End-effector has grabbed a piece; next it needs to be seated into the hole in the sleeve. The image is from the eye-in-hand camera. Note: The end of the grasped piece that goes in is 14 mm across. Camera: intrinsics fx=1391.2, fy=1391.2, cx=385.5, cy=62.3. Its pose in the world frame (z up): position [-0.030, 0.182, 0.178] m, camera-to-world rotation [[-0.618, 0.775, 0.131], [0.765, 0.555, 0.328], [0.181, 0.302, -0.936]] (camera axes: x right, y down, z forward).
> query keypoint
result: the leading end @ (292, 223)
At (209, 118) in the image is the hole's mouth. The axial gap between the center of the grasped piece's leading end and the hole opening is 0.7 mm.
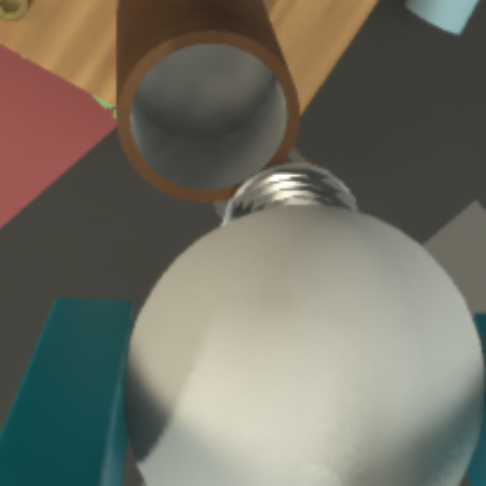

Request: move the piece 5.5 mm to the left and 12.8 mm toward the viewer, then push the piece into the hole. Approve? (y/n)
No. Swing the piece's tail end 5° to the right, pivoting on its leading end. Then make that move, and slide it straight in.
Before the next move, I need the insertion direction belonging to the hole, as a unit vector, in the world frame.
[0.00, 0.00, -1.00]
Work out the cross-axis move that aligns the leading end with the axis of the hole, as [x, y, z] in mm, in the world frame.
[-4.1, -13.3, 0.0]
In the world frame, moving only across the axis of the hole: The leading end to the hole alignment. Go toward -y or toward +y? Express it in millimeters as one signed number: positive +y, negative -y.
-13.3
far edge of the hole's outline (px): (226, 187)
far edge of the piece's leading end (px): (306, 282)
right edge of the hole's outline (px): (285, 99)
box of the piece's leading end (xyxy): [225, 161, 359, 283]
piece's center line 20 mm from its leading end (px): (300, 318)
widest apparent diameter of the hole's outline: 156 px
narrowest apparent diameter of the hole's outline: 145 px
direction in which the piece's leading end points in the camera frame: [-0.10, -0.30, 0.95]
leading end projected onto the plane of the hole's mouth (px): (291, 220)
